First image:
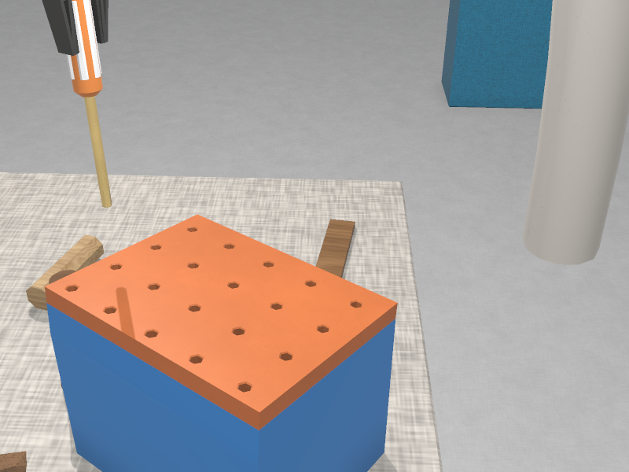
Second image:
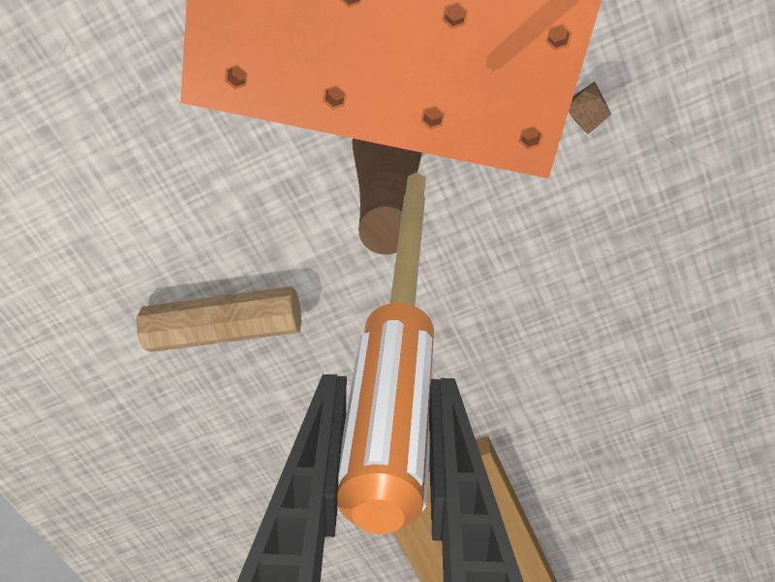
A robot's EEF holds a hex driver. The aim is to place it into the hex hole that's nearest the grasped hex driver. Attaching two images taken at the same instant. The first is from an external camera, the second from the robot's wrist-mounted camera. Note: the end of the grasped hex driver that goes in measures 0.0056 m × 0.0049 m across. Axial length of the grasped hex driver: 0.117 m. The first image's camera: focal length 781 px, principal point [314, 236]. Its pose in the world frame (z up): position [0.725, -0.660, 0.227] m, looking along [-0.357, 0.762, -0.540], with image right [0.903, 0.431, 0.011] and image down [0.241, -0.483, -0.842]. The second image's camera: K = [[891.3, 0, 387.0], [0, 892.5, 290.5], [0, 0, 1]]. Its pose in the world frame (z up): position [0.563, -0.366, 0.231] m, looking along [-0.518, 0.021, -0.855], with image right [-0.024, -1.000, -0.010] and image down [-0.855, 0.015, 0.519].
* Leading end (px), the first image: [107, 205]
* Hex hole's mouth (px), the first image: [115, 266]
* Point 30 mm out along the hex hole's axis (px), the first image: [112, 220]
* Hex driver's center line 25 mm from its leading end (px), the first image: [100, 164]
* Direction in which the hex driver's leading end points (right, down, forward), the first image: [0.03, 0.89, 0.45]
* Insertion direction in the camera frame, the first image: [-0.06, 0.87, 0.48]
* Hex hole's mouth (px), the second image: [433, 117]
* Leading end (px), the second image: [416, 180]
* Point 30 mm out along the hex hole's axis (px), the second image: [427, 154]
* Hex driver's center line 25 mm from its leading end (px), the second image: [411, 228]
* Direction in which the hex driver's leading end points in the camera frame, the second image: [0.08, -0.58, 0.81]
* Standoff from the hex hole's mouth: 3.63 cm
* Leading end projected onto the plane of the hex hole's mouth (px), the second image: [424, 134]
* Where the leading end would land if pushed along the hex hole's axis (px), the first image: [111, 261]
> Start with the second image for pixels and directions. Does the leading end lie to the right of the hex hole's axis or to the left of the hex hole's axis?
Left
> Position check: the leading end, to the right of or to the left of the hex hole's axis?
Left
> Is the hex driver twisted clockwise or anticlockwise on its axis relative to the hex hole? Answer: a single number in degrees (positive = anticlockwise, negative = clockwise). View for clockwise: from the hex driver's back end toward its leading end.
9
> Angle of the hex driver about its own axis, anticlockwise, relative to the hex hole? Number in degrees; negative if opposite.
9
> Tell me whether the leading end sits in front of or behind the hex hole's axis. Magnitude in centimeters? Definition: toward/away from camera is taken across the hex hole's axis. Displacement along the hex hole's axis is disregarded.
0.57 cm behind
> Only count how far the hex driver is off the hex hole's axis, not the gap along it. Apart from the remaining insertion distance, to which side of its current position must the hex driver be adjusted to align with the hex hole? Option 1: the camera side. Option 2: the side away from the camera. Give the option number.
1
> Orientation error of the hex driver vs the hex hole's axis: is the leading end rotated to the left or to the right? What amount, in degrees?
1° left
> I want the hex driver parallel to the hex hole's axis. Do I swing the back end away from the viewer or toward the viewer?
Toward
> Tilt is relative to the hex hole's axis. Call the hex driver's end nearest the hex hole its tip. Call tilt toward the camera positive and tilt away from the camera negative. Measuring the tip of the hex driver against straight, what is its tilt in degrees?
+5°
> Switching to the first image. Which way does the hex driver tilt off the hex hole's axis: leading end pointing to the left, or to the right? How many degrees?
4° right
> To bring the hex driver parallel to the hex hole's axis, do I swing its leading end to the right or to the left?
Left
